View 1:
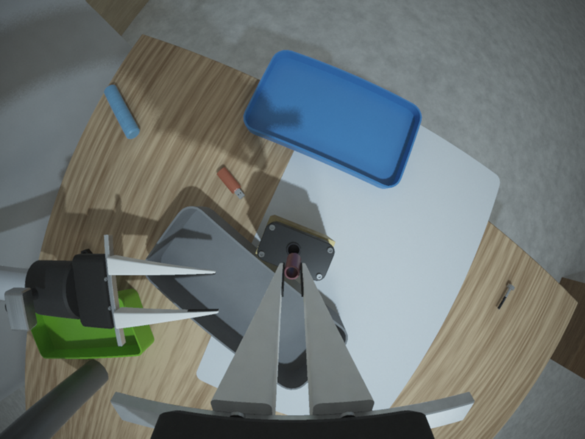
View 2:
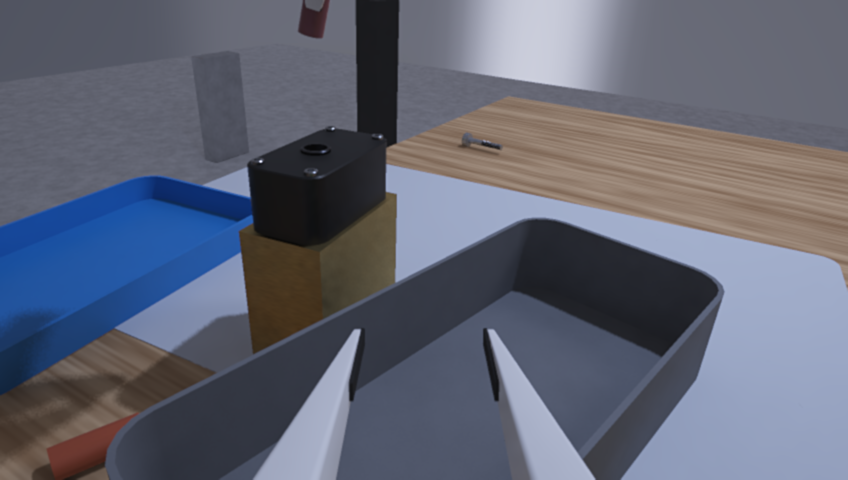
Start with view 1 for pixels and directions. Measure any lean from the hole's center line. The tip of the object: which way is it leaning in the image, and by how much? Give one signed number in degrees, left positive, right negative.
-4°
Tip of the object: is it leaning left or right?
Right.
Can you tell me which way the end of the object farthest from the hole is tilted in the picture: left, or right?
Left
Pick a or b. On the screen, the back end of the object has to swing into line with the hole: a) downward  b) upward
b
